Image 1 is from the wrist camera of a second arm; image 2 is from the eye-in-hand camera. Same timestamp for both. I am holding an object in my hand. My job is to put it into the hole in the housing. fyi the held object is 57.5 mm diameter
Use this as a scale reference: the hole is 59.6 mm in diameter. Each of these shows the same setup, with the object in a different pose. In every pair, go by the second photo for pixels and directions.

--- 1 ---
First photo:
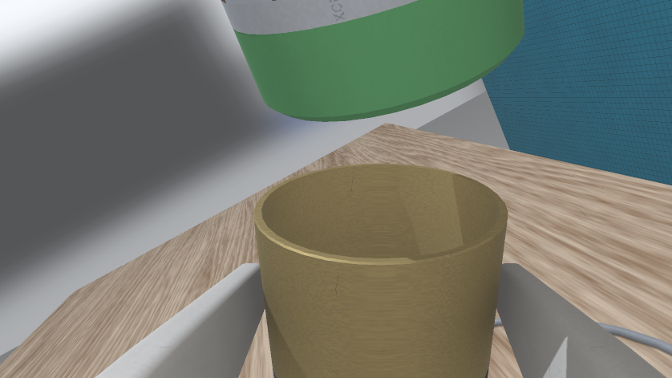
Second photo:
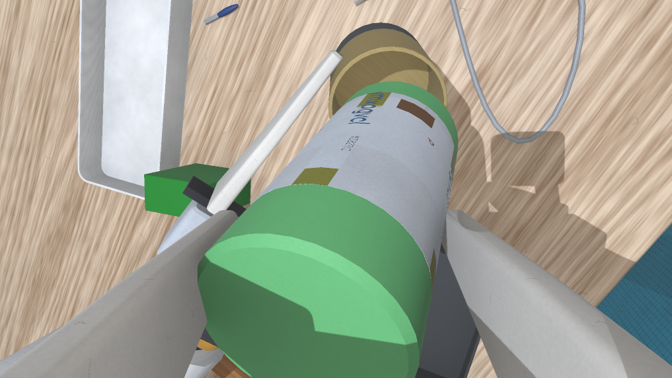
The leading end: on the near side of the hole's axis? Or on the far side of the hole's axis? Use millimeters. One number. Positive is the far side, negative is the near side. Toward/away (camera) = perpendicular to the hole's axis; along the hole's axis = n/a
3.0
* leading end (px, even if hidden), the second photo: (394, 141)

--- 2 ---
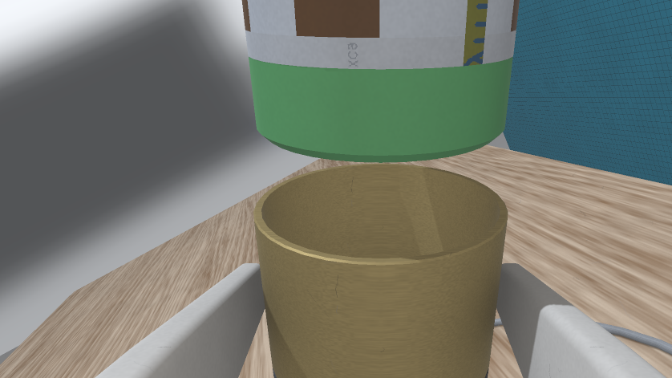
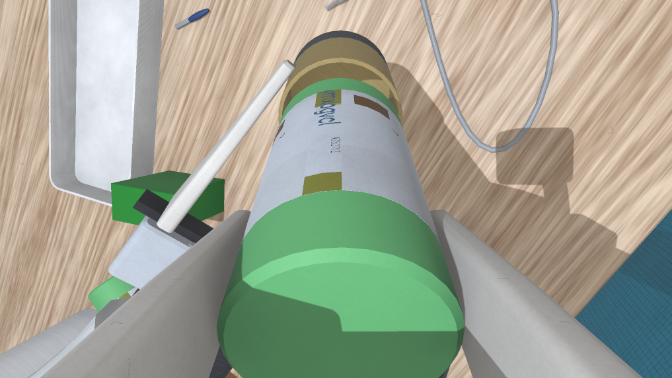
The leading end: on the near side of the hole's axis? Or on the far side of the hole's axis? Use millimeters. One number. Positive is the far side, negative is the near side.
0.0
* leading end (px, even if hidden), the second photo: (340, 137)

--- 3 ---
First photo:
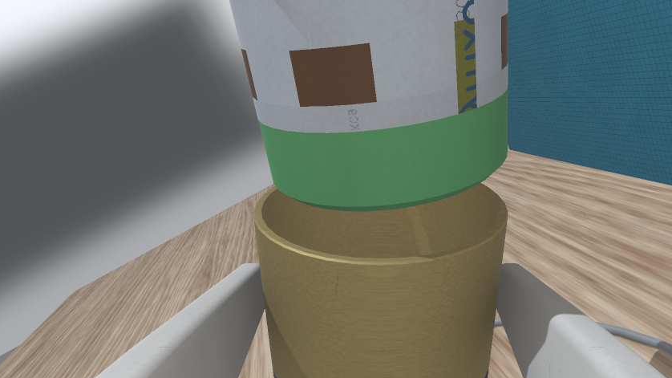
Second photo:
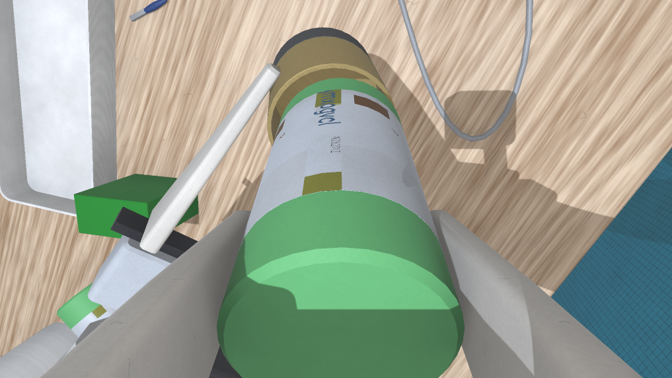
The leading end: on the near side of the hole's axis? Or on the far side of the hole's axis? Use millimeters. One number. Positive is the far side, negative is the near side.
0.6
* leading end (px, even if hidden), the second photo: (340, 137)

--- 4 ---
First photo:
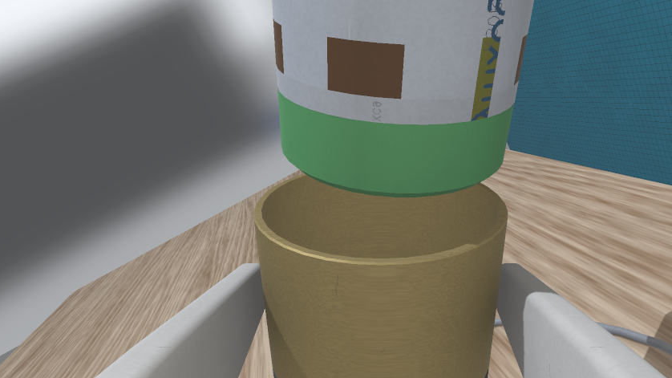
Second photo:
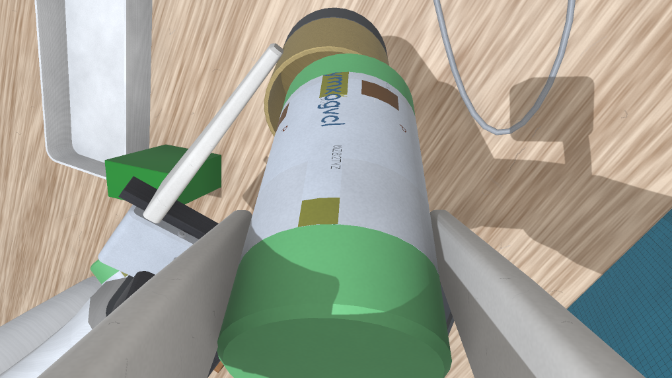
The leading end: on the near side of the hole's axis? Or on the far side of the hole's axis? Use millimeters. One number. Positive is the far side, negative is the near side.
-6.3
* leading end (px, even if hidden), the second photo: (348, 112)

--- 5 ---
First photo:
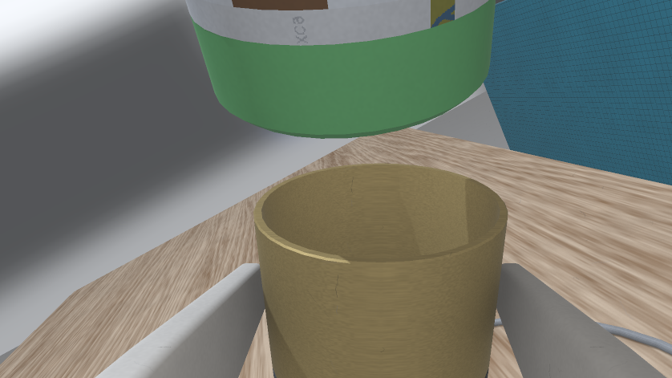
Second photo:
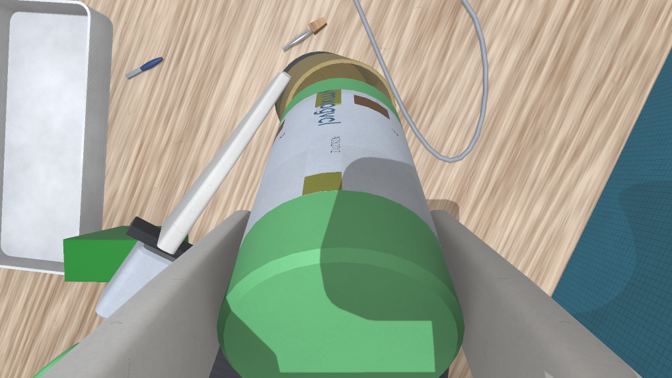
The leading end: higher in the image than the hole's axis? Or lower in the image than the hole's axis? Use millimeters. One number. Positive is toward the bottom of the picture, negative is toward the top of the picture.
0.8
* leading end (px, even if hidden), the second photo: (340, 137)

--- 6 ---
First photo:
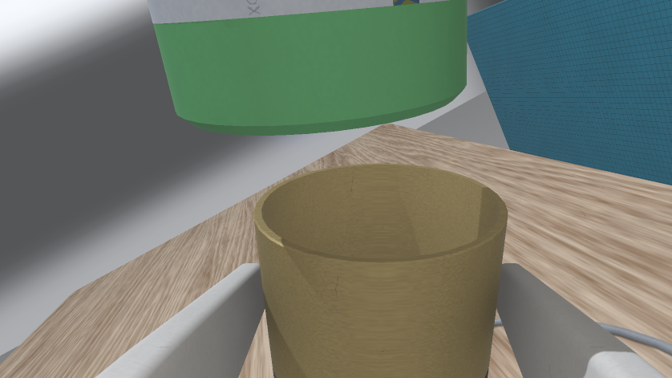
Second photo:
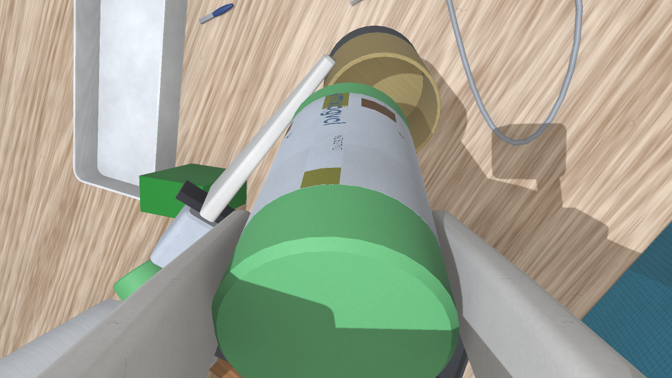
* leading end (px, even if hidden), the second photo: (349, 141)
